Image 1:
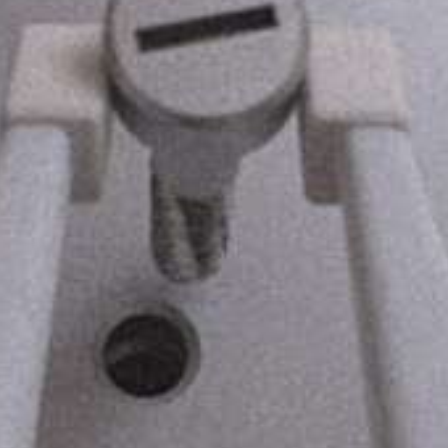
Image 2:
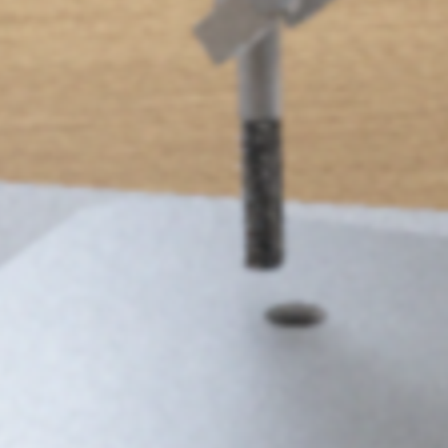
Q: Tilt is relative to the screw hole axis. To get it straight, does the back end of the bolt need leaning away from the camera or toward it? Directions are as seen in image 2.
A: Away from the camera

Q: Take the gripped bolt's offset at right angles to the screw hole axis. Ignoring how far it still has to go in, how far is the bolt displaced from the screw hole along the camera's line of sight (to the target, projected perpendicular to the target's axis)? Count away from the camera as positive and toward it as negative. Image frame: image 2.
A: +8.4 mm

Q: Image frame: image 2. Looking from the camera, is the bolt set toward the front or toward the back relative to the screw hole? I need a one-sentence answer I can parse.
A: It is set toward the back.

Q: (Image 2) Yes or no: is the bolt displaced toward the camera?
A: No

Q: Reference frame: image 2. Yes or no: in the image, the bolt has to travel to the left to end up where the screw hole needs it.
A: No

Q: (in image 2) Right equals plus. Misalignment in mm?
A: -5.7 mm
